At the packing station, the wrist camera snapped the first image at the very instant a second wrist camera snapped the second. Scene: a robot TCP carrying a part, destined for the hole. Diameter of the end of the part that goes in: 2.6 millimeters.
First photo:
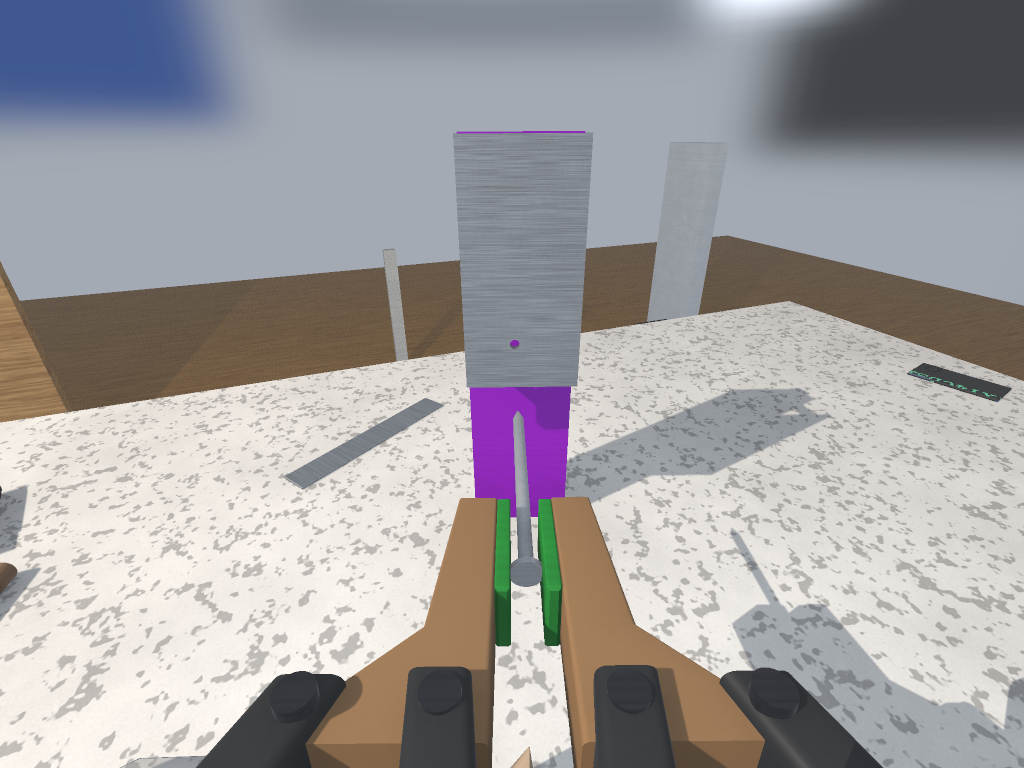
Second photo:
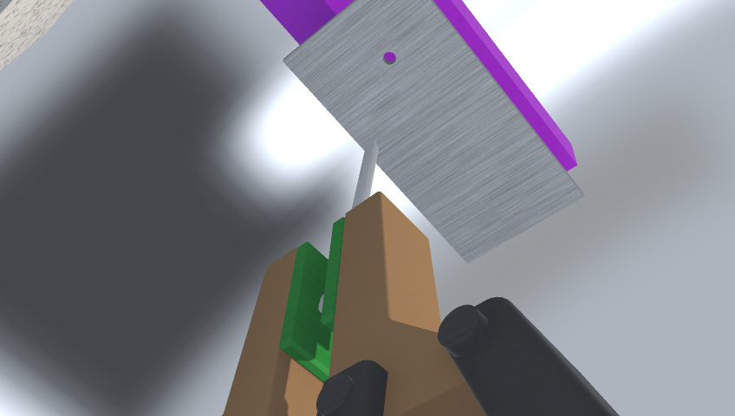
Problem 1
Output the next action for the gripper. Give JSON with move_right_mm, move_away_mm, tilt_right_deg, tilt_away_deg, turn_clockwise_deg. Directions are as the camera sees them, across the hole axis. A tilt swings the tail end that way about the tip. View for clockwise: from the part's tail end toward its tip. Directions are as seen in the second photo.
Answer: {"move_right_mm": -0.2, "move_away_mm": 0.1, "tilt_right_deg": 0, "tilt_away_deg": 0, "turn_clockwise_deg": 0}
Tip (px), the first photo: [517, 411]
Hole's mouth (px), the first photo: [514, 344]
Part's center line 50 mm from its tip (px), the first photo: [526, 570]
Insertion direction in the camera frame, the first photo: [-0.02, -0.46, 0.89]
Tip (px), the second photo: [373, 139]
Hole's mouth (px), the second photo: [389, 58]
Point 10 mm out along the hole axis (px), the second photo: [386, 73]
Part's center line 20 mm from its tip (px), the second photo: [362, 192]
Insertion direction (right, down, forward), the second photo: [0.10, -0.54, 0.83]
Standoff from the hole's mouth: 43.9 mm
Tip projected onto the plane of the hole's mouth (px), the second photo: [390, 58]
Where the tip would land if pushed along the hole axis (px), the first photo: [514, 344]
